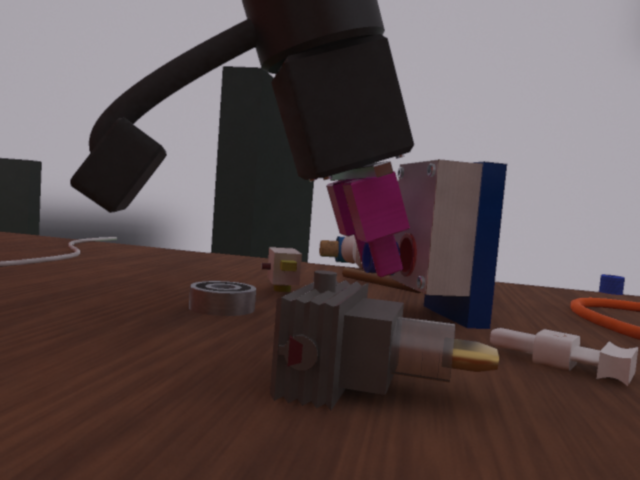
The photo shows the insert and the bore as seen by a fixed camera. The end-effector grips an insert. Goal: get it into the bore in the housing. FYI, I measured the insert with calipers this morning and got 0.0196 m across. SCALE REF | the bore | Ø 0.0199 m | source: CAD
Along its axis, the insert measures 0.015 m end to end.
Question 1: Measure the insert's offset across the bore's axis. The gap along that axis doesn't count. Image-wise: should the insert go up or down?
Up
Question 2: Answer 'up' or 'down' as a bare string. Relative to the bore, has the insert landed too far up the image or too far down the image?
down
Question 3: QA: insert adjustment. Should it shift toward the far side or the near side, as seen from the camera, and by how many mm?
Near side, 2.4 mm
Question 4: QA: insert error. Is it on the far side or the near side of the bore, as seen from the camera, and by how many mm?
Far side, 2.4 mm
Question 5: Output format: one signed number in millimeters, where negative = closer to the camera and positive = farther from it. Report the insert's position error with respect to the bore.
2.4
